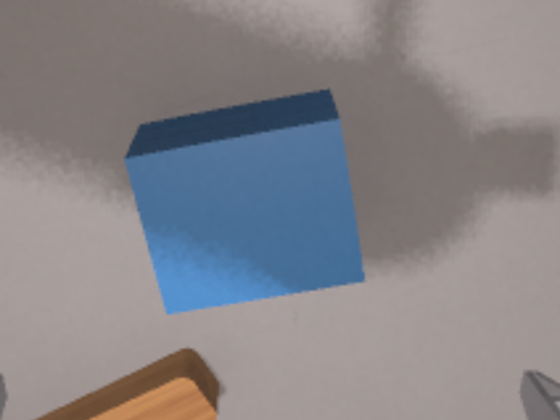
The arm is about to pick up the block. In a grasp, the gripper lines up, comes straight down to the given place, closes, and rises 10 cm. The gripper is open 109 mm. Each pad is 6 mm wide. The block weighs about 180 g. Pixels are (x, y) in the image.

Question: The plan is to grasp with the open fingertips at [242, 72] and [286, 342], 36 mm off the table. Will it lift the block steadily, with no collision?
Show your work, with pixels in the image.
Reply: Way in: clear.
The fingers overlap it by 5 mm from their tips.
Width at the pads: 63 mm
Once gripped, the pads press on it head-on.
Weight: about 180 g
Center of mass: [249, 200], 6 mm horizontally from the middle of where it's gripped
The pads can hold that.
Answer: Yes.
